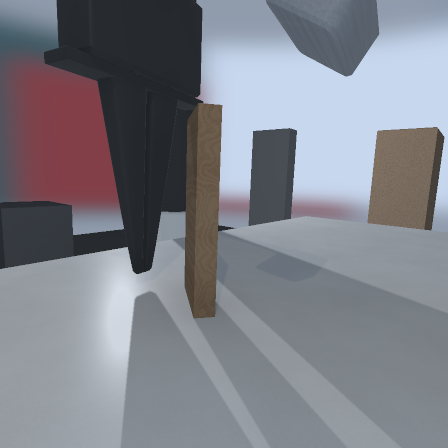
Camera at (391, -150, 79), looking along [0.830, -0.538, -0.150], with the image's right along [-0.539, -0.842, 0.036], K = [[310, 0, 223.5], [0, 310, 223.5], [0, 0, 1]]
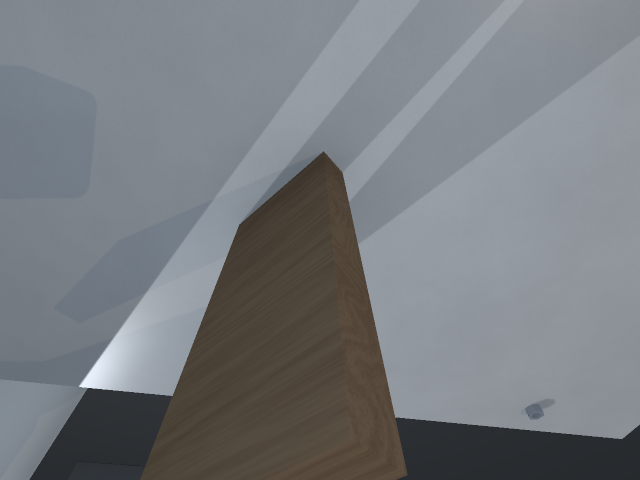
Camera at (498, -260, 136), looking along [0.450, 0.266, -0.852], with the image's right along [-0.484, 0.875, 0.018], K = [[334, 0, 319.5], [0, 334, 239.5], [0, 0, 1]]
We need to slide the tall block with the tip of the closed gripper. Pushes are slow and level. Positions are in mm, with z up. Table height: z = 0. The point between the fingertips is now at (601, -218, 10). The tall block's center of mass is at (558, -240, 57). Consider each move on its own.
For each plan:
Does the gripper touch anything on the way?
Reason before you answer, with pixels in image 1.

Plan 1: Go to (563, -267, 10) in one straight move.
Path of the gripper's tip: (142, 271) to (228, 277)
Height above the table: 10 mm to 10 mm
After 21 mm, a finger hits the tall block at (187, 120).
Answer: Yes

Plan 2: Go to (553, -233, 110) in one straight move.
Path of the gripper's tip: (142, 271) to (194, 118)
Height above the table: 10 mm to 110 mm
After 51 mm, a finger hits the tall block at (187, 119).
Answer: Yes

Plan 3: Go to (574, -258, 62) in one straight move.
Path of the gripper's tip: (142, 271) to (211, 201)
Height above the table: 10 mm to 62 mm
After 34 mm, a finger hits the tall block at (187, 120).
Answer: Yes
